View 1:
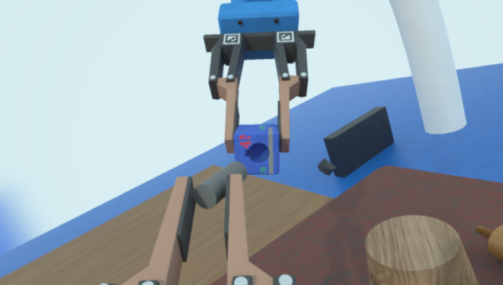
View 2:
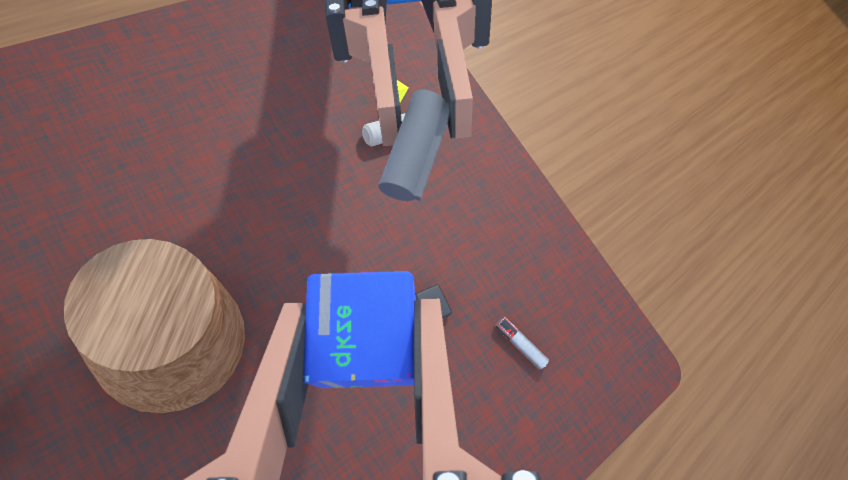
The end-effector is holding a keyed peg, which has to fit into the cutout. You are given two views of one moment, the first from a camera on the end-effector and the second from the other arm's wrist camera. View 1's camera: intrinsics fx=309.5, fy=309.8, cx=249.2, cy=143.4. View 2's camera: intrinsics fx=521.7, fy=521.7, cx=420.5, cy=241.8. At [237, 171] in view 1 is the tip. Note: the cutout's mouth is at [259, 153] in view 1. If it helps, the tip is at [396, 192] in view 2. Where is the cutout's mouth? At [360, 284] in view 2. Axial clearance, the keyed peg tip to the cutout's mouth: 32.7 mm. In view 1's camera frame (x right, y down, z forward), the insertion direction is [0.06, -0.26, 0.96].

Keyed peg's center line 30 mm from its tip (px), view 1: [212, 190]
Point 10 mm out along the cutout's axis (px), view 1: [258, 158]
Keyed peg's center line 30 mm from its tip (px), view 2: [422, 119]
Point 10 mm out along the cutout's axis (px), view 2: [360, 254]
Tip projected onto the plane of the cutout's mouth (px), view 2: [397, 284]
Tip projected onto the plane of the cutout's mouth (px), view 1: [242, 155]

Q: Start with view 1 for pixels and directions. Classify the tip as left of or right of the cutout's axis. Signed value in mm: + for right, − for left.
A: -11.4

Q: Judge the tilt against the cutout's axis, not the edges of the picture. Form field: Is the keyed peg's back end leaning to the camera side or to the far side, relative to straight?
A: The back end leans 4° to the far side.

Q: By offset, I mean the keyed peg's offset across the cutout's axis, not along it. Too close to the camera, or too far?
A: Too far.

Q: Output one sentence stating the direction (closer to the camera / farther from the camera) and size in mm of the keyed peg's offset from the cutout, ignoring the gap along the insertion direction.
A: The keyed peg is 3.9 mm farther from the camera.
